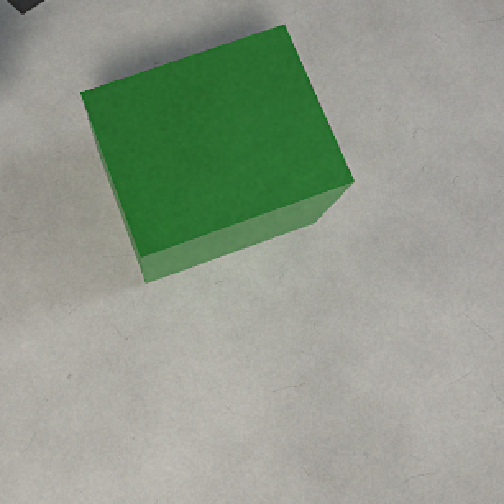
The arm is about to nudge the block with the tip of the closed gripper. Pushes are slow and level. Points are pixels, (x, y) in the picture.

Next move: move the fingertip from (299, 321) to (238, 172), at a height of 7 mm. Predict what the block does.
It slides, and turns counterclockwise by about 45° (seen from above).
